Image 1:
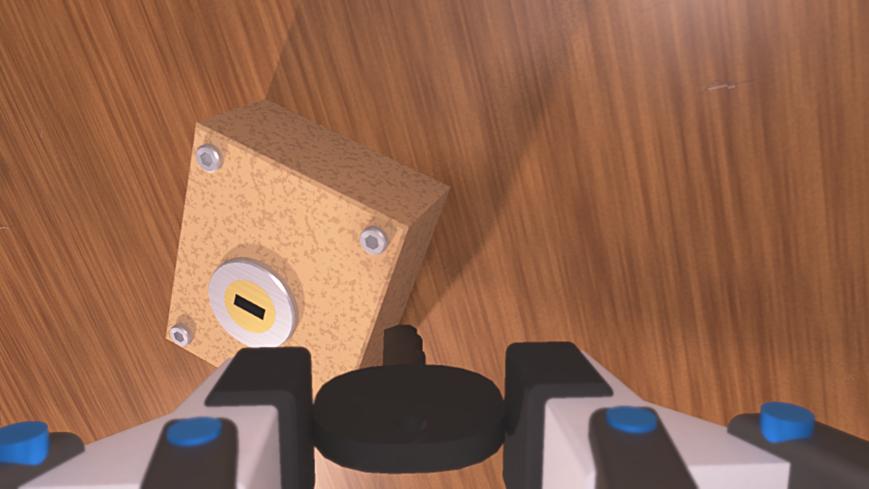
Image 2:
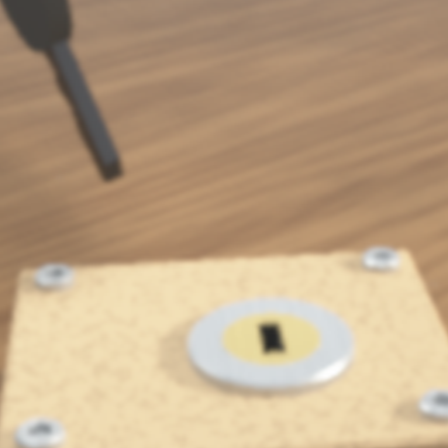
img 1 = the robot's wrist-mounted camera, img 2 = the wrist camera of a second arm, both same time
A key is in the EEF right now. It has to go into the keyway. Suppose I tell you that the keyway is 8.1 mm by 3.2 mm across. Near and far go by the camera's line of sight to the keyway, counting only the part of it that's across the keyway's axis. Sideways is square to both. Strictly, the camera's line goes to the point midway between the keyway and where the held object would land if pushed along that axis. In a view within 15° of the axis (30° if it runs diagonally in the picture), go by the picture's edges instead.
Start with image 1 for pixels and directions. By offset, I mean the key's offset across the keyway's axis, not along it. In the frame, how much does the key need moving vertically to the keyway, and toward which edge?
26.0 mm, toward the top edge

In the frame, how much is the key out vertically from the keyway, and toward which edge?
26.0 mm, toward the bottom edge

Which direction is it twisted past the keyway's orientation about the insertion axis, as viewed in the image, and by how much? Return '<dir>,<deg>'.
counterclockwise,21

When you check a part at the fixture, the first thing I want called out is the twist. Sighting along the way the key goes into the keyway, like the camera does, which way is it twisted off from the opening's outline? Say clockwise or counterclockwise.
counterclockwise

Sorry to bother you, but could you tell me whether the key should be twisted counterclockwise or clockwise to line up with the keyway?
Clockwise

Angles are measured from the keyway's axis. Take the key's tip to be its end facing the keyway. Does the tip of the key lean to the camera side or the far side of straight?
It leans to the far side, by 27°.

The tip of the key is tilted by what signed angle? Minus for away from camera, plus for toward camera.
-27°

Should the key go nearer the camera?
No

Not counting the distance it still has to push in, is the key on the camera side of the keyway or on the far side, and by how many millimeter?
On the camera side, 33.3 mm.

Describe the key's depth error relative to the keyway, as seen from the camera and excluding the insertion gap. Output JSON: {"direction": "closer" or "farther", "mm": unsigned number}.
{"direction": "closer", "mm": 33.3}
